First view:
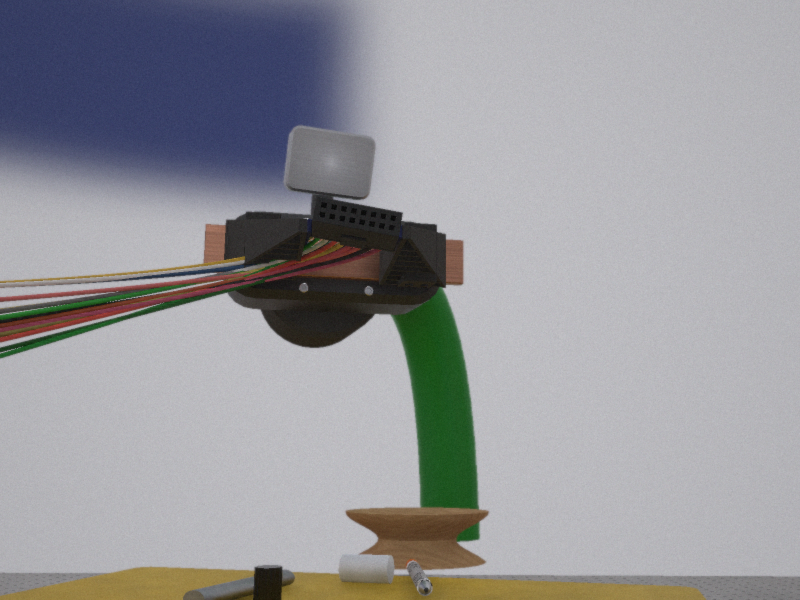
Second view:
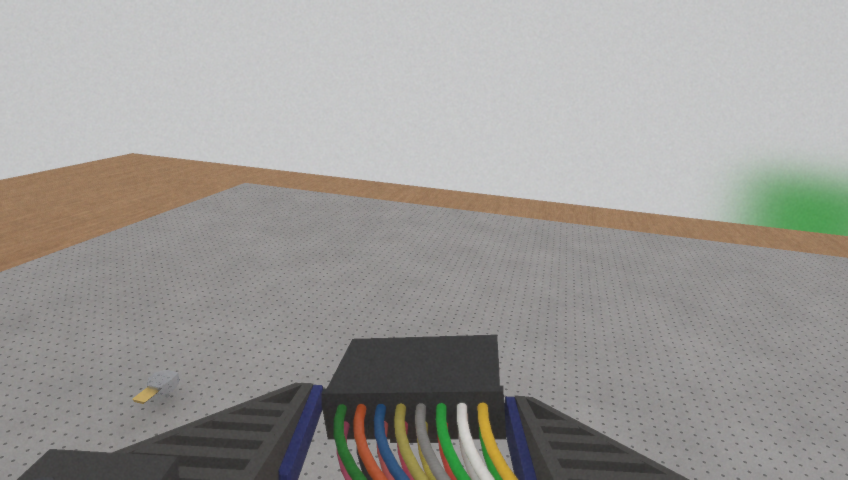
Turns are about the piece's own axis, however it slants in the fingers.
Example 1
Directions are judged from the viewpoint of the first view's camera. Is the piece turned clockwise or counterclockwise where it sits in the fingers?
Clockwise
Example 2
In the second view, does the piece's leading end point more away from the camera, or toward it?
Away
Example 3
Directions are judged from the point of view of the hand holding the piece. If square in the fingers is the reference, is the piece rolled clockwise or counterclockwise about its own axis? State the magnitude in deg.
Counterclockwise, 8.8°
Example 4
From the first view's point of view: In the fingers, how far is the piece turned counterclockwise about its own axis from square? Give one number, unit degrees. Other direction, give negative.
-8.8
